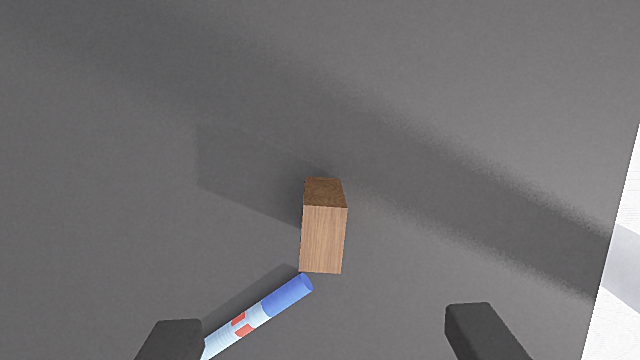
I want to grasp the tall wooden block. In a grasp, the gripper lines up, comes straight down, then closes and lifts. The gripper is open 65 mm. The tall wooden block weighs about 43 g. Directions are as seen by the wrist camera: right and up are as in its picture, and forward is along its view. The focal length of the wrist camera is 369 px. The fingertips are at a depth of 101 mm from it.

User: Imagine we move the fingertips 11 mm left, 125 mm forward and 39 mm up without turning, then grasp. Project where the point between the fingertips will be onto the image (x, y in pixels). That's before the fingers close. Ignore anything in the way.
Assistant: (304, 180)

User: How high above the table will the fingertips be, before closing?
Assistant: 49 mm

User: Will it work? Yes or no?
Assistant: No
